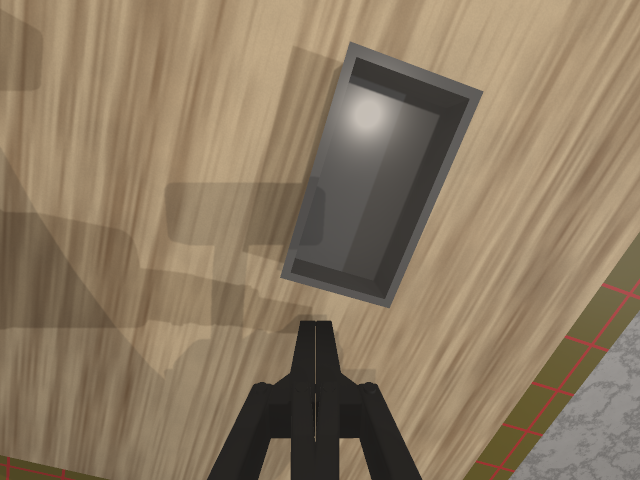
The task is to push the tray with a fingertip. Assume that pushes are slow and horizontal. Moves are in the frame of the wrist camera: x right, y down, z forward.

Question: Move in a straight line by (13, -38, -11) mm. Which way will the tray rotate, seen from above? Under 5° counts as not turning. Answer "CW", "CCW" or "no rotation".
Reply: no rotation

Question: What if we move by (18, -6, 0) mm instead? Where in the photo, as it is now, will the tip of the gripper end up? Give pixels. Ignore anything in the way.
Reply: (347, 323)

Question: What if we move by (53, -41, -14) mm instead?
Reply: (421, 262)

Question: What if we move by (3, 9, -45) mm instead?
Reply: (322, 398)
